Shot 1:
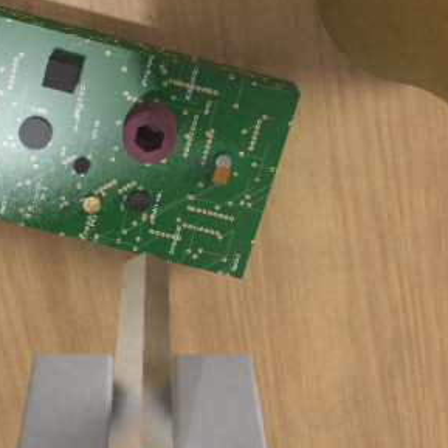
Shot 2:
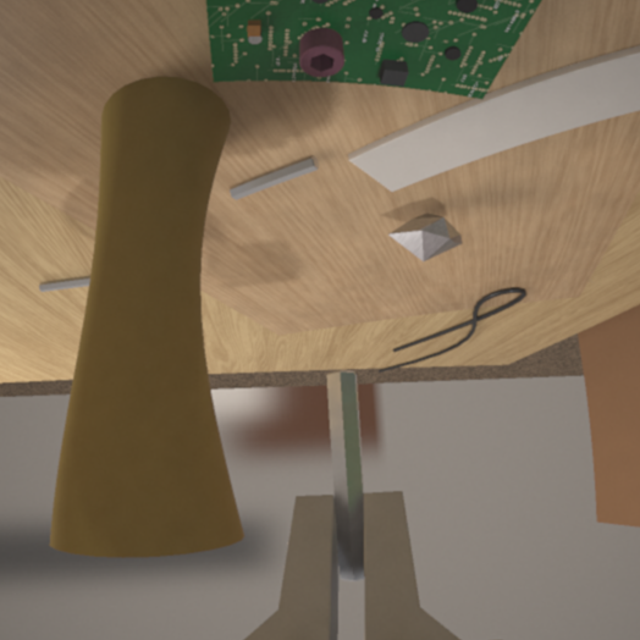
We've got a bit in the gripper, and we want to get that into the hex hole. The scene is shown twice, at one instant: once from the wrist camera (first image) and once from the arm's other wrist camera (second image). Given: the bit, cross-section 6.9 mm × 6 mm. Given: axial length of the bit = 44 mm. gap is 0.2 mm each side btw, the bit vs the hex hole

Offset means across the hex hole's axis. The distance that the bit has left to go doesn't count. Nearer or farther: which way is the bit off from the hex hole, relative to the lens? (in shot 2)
Farther
